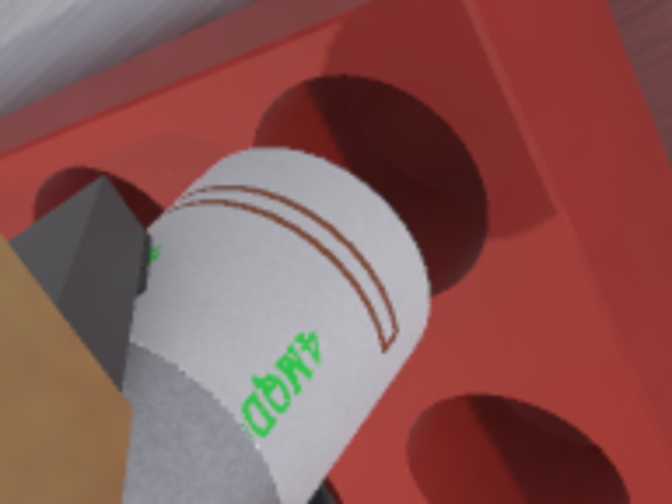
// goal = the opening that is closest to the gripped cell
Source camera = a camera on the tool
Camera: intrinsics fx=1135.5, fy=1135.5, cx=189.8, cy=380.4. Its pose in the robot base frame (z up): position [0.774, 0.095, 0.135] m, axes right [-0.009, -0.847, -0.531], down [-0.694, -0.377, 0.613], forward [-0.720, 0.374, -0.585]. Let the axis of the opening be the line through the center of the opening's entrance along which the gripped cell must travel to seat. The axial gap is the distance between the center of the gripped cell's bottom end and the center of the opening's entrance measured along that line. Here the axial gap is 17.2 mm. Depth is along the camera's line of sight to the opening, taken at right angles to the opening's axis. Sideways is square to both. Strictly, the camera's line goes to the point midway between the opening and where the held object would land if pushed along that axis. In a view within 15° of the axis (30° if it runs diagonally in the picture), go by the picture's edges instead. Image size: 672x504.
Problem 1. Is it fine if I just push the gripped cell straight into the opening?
Yes. It's lined up and straight, so guide it straight in.
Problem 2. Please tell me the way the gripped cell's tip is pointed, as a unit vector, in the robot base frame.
[0.00, 0.00, -1.00]
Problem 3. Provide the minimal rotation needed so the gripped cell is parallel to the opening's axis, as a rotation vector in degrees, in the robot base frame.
[0, 0, 0]
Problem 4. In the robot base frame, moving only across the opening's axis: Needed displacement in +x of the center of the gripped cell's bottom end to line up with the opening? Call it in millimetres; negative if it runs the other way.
-0.3
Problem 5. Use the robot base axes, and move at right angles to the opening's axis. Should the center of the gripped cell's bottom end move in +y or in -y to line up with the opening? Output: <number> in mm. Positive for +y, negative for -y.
0.3
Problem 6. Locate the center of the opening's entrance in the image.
(364, 194)
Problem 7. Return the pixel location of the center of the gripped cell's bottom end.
(304, 266)
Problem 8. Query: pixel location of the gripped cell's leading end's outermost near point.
(372, 187)
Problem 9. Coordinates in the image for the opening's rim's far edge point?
(305, 264)
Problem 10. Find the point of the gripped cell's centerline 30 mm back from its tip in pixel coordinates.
(171, 423)
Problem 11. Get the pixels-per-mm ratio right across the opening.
7.6
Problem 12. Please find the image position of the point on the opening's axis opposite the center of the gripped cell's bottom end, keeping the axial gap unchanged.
(301, 267)
